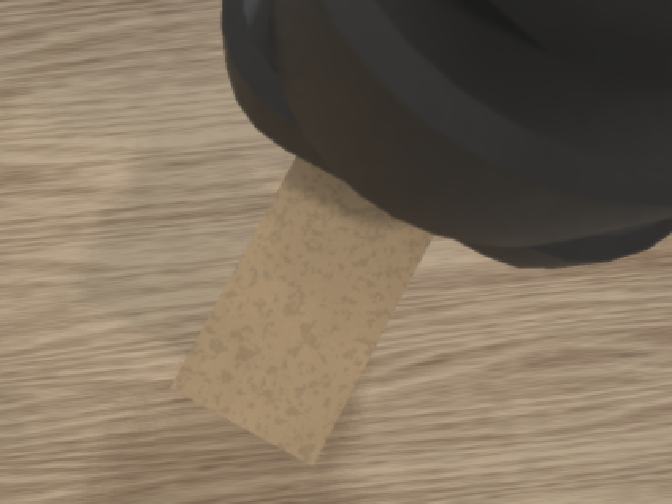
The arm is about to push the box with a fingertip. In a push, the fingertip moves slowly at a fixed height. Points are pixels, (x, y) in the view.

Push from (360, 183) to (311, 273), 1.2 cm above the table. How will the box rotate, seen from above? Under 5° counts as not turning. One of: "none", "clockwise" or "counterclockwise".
none
